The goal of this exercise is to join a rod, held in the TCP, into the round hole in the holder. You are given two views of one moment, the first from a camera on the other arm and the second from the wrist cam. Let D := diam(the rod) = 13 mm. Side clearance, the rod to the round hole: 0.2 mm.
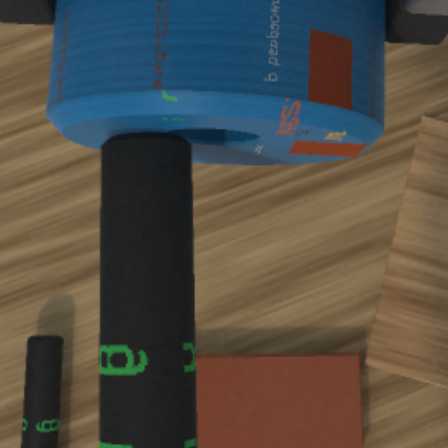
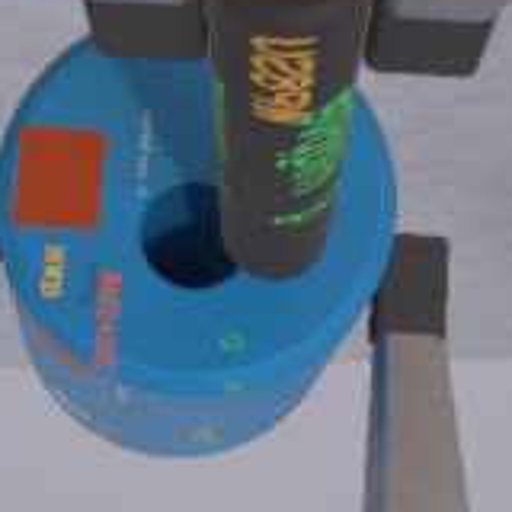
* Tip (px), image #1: [146, 139]
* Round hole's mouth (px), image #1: [213, 137]
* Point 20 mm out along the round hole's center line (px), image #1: [206, 280]
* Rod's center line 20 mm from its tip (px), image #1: [147, 281]
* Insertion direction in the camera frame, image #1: [0.05, -0.97, 0.24]
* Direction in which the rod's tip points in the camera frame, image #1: [-0.03, -0.97, 0.25]
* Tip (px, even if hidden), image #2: [275, 230]
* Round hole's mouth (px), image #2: [194, 233]
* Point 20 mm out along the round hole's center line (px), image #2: [203, 187]
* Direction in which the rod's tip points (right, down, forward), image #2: [0.01, 0.32, 0.95]
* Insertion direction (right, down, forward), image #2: [-0.06, 0.33, 0.94]
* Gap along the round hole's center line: 1 mm
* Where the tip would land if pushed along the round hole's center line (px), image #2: [274, 231]
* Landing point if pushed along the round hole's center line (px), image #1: [146, 135]
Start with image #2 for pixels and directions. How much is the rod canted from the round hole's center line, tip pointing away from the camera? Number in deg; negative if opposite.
2
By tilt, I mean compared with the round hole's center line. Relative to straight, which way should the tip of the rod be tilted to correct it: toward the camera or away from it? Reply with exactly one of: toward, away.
toward
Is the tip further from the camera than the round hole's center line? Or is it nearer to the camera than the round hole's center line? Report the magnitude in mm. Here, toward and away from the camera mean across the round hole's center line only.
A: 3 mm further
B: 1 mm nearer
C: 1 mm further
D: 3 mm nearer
A
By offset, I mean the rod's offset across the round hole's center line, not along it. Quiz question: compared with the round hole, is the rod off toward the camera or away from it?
Away from it
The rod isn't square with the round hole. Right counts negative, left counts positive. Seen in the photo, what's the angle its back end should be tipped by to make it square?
-4°
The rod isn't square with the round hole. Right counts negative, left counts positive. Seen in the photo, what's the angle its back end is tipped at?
4°
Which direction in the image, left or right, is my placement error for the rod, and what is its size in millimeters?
Right, 9 mm
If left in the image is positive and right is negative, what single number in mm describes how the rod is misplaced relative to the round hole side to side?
-9 mm
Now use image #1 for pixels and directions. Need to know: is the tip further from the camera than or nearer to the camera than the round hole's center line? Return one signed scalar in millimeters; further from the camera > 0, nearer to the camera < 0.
1
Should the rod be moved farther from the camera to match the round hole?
No
